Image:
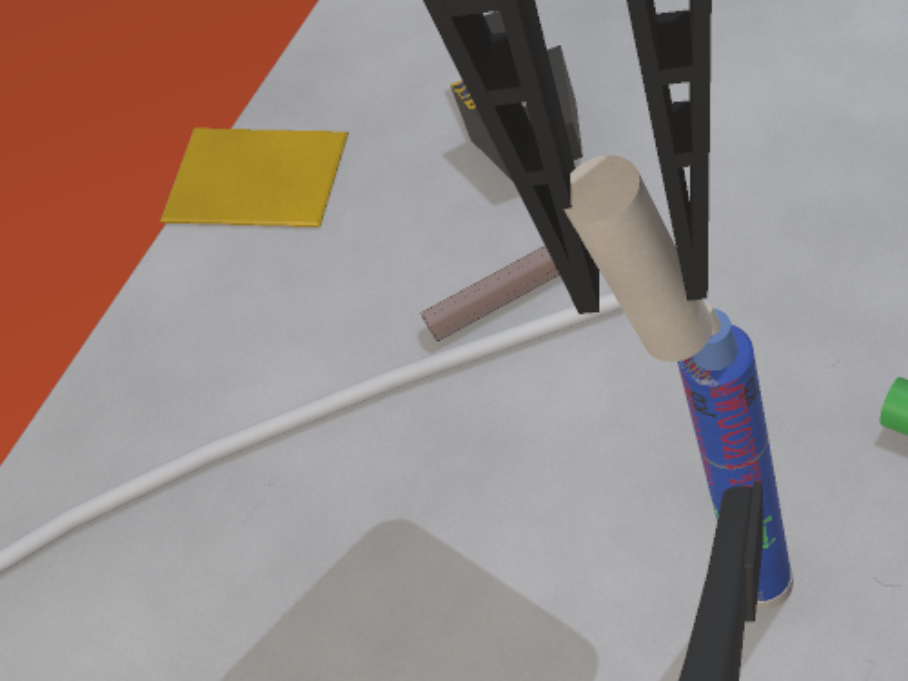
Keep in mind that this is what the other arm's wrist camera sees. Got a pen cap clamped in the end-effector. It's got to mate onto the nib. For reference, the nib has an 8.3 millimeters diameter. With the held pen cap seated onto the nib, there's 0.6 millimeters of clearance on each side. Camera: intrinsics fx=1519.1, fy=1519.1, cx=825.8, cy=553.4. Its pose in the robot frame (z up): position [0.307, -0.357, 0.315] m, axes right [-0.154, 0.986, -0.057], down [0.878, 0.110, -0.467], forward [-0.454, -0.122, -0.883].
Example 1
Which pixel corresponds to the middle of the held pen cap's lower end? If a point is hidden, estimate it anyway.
[678, 331]

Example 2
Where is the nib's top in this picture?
[705, 308]

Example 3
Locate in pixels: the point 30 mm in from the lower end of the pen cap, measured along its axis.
[617, 221]

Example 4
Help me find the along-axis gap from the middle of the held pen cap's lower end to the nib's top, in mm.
1 mm

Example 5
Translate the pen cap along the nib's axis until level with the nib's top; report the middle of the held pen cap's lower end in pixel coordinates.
[679, 335]

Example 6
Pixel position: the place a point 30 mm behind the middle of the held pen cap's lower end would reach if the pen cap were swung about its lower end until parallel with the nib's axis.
[649, 214]

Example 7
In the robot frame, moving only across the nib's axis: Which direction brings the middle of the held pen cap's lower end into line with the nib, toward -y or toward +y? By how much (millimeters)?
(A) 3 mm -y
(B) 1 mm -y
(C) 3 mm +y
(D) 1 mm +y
C

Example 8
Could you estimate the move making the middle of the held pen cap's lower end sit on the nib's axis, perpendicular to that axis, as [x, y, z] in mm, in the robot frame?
[-6.2, 3.4, 0.0]

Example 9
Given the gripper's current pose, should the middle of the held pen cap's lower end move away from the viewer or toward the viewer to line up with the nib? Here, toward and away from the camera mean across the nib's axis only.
Away

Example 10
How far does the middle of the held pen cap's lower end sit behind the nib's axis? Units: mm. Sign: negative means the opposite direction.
-5

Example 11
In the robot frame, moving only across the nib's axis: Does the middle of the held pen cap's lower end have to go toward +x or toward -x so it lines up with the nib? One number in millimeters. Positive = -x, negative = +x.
6

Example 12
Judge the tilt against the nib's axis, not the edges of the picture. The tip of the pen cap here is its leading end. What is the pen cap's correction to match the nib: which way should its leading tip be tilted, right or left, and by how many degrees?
Left, 10 degrees

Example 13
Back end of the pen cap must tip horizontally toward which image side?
Right

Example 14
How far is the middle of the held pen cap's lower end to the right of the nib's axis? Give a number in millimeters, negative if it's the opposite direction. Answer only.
-5

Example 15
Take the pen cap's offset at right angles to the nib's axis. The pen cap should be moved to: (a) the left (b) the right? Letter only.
b

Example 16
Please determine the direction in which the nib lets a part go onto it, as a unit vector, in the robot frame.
[0.00, 0.00, -1.00]
